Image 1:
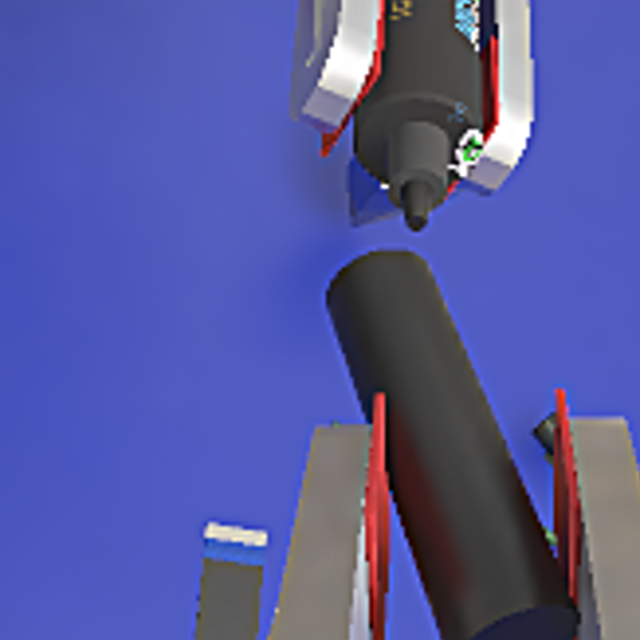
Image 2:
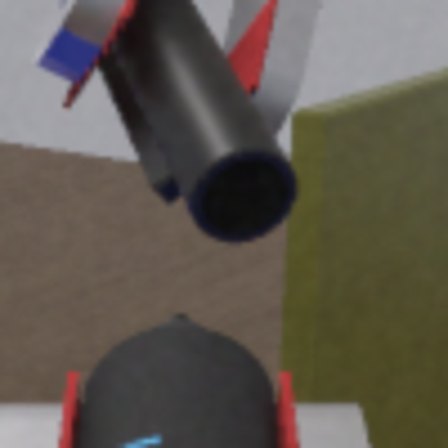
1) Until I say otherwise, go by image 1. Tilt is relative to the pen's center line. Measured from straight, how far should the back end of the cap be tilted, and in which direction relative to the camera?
2°, away from the camera
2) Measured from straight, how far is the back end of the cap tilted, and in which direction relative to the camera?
2°, toward the camera
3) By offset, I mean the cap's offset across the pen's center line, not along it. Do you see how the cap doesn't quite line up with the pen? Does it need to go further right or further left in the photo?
It needs to go further right.
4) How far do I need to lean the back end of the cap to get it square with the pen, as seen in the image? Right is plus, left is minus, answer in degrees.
-17°
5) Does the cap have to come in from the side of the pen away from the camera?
No
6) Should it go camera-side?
No.
